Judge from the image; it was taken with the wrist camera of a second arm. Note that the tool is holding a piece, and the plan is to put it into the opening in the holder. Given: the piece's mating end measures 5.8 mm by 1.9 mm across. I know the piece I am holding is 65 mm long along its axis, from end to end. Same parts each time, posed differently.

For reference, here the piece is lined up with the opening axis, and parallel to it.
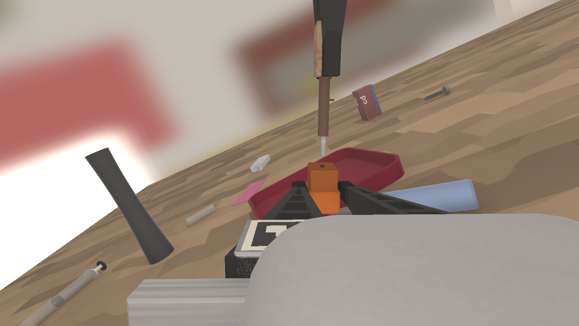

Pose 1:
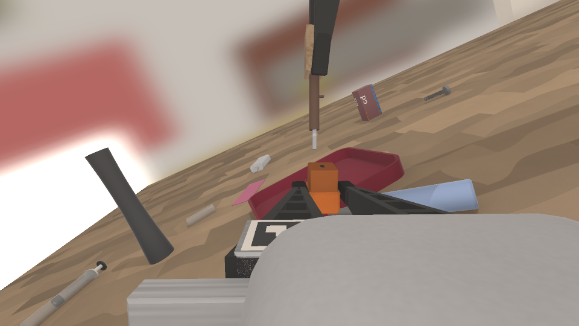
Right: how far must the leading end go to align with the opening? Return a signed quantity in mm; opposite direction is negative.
5

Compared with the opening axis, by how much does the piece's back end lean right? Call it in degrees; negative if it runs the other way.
-1

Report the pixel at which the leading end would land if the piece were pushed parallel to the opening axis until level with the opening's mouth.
[313, 166]

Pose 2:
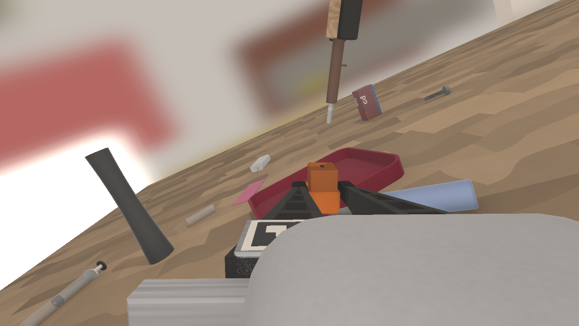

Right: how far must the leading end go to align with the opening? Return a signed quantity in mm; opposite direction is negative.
-3

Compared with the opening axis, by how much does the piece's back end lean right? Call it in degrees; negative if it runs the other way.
5

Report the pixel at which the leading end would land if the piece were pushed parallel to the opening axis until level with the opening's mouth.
[327, 165]

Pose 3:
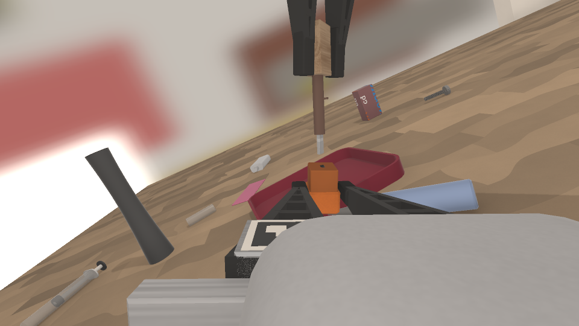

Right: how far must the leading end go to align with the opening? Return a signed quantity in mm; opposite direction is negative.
1

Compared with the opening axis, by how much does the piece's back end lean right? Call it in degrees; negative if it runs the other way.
-3

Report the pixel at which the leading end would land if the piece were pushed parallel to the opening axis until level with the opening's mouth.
[320, 166]
